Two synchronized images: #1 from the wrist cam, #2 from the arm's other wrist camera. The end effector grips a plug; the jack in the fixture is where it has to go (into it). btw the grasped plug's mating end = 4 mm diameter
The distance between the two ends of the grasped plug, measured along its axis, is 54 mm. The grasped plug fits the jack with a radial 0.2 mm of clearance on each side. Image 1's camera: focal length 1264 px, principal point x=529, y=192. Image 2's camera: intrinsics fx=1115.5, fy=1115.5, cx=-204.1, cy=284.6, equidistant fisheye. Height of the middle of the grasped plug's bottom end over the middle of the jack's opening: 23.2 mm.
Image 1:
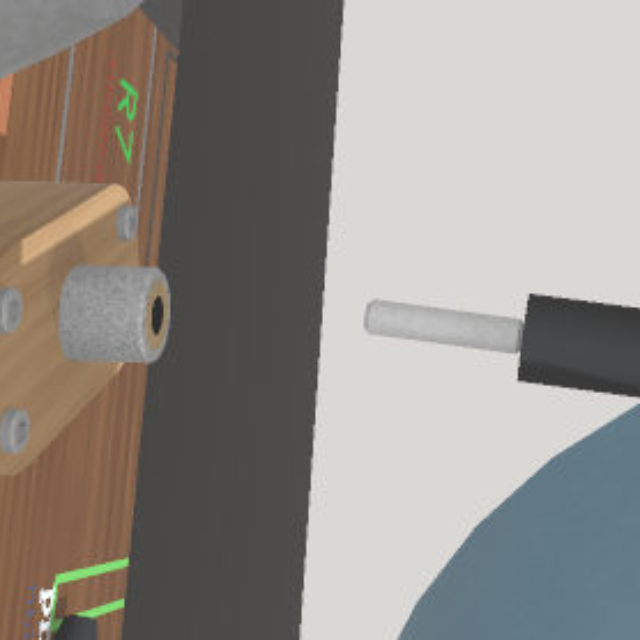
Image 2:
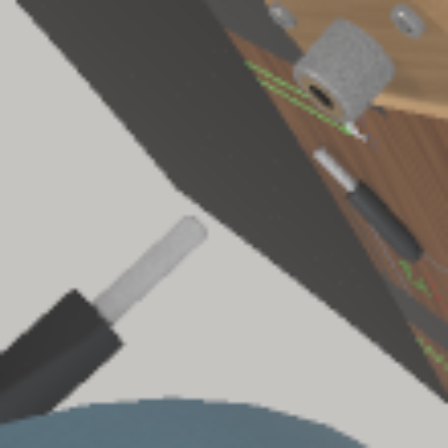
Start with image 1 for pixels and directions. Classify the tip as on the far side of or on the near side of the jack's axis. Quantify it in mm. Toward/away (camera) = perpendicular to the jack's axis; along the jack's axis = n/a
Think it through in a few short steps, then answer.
Image 1: tip at x=366, y=316, jack at x=157, y=315
Image 2: tip at x=199, y=223, jack at x=321, y=97
Let g be the gap along the axis, d the offset away from image 1's camera, and s the offset downward in image 1
s ≈ -0.7 mm
In image 1 it looks 22.8 mm out along the axis: 0.96 g + 0.29 d = 22.8
In image 2 it looks -0.8 mm across the axis (down is positive): -0.66 d - 0.75 s = -0.8
Solving: g = 23.1 mm, d = 2.0 mm
Answer: far side, 2.0 mm

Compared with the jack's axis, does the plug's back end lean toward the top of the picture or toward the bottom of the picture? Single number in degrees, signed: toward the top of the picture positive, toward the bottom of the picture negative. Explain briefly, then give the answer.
Tip at x=366, y=316
20 mm back along its center line: x=540, y=339
If it were straight, that would be at x=542, y=321
The difference has a component of 17.6 px toward the bottom of the picture
At about 8.86 px/mm, that's 17.6 / 8.86 = 2.0 mm
Its back end leans asin(2.0 / 20) = 6° that way, so its tip points toward the top of the picture
Answer: -6
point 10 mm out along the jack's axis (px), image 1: x=246, y=318
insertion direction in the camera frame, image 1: [-1.00, -0.03, 0.01]
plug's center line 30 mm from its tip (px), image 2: x=29, y=379
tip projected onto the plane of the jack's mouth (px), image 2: x=314, y=95
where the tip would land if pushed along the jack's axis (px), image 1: x=163, y=309

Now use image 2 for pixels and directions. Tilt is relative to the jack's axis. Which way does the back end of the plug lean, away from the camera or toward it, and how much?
Toward the camera, 4 degrees.

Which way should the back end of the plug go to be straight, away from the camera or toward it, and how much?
Away from the camera, 4 degrees.

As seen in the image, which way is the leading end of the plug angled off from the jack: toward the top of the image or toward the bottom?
bottom

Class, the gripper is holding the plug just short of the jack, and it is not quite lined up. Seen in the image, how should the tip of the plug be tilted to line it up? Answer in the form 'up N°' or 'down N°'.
up 4°
